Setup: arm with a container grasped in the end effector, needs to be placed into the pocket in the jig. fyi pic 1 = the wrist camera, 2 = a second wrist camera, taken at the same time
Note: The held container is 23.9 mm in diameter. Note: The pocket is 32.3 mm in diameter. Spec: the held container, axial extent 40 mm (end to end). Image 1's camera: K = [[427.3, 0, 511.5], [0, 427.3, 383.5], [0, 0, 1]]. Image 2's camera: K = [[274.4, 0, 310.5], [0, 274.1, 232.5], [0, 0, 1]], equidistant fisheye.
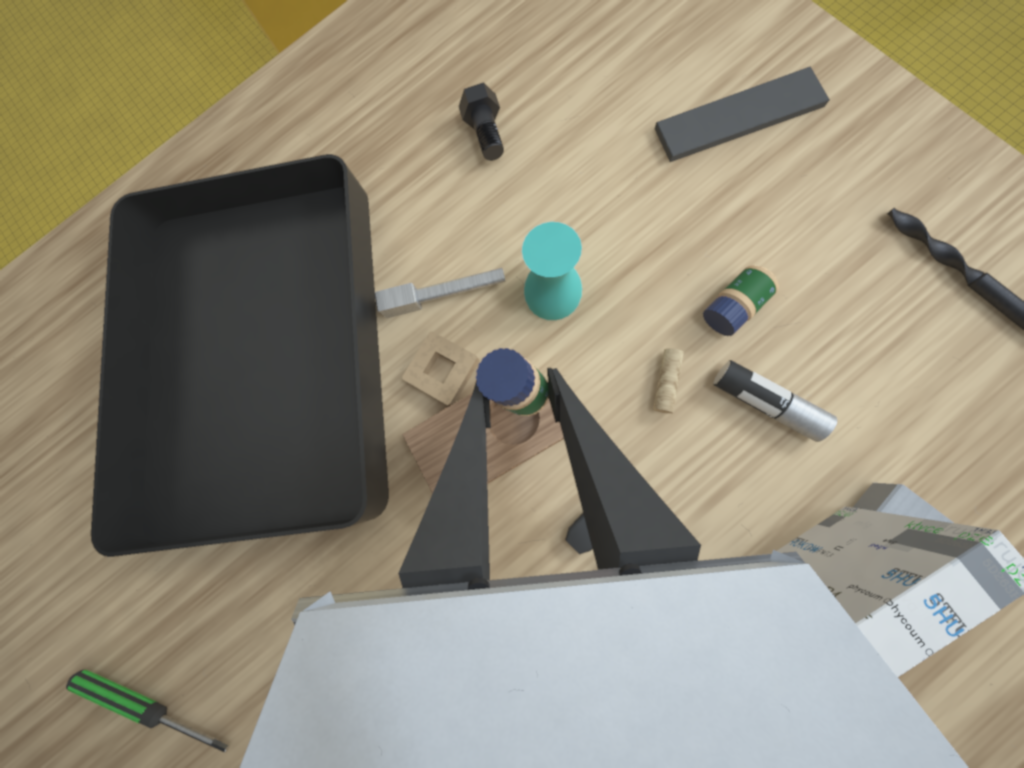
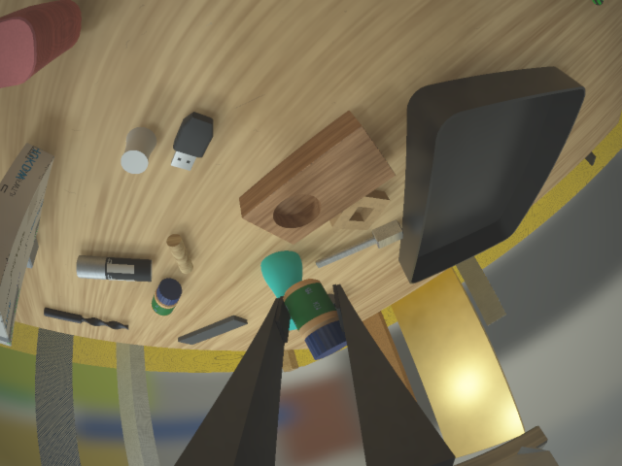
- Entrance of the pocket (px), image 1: (513, 417)
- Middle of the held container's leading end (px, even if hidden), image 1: (526, 392)
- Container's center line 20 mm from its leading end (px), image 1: (515, 384)
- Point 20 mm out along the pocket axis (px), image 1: (509, 414)
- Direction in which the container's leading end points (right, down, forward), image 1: [0.29, 0.21, 0.93]
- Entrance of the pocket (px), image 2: (297, 212)
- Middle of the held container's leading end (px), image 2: (300, 288)
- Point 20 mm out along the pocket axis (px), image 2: (305, 236)
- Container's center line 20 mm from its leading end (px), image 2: (316, 318)
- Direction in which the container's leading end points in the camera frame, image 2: [-0.45, -0.73, 0.51]
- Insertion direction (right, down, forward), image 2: [-0.27, -0.78, 0.57]
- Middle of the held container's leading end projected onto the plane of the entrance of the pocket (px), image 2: (282, 224)
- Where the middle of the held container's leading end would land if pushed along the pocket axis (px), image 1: (532, 405)
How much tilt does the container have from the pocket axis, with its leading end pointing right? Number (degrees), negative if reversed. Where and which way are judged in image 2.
-11
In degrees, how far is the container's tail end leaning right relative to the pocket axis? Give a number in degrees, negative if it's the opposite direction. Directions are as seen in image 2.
11
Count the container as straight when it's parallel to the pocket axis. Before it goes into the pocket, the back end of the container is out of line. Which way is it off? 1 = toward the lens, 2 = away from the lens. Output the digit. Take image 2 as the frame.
2
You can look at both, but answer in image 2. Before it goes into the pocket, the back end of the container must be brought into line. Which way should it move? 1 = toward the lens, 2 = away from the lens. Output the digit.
1
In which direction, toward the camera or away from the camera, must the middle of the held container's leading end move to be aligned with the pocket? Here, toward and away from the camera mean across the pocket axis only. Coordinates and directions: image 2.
Toward
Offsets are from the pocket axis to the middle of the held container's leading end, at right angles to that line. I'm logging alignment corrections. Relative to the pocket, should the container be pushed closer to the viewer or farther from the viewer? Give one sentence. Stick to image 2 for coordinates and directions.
It should be pushed closer to the viewer.
